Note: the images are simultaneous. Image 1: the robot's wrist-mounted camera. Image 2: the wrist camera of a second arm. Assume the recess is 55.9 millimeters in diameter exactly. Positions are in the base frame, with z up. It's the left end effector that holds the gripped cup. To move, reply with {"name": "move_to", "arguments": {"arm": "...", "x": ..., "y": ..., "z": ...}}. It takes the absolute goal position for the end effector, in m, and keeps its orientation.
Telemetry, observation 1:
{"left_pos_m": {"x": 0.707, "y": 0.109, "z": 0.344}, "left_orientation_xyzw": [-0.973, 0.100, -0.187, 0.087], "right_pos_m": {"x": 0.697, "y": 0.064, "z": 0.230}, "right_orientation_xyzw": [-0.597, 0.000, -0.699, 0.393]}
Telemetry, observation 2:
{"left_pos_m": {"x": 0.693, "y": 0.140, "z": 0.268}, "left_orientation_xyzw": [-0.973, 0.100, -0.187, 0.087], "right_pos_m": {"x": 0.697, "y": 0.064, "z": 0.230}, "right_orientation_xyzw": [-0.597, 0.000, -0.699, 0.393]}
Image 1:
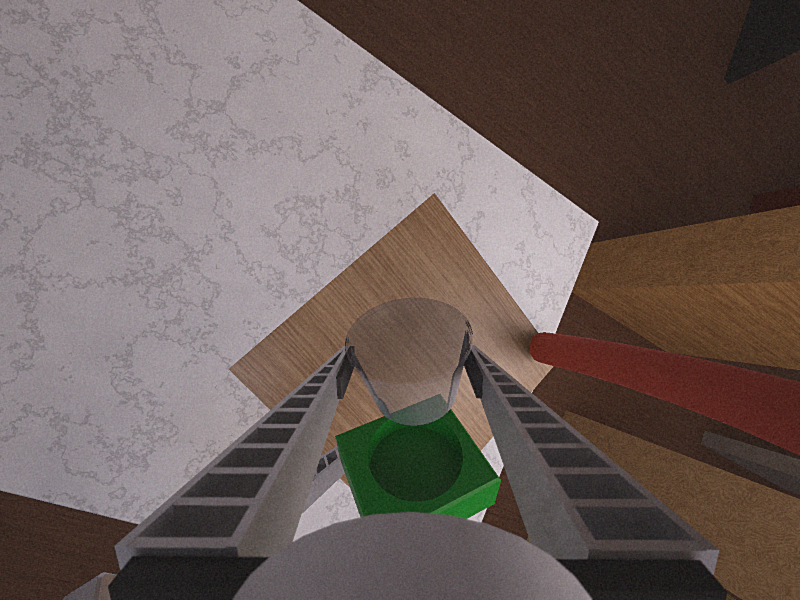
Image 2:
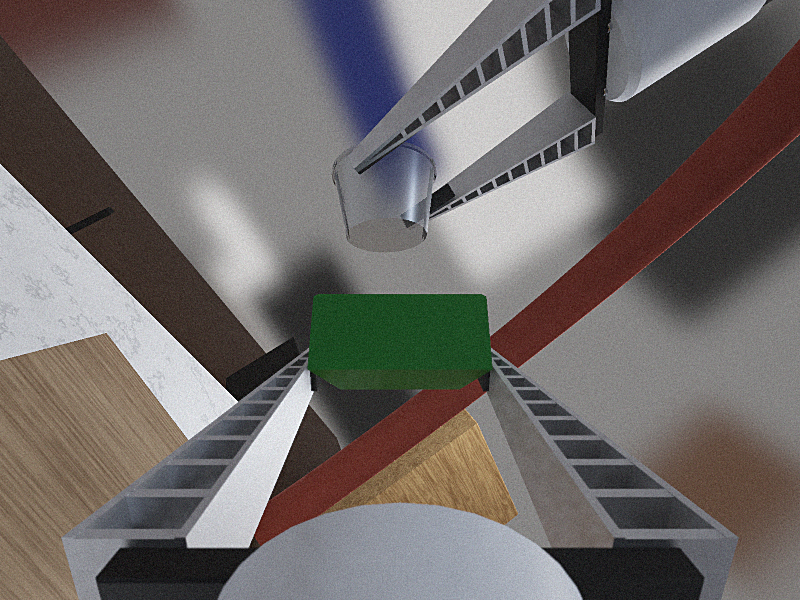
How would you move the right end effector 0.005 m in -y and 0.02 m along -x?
{"name": "move_to", "arguments": {"arm": "right", "x": 0.677, "y": 0.059, "z": 0.230}}
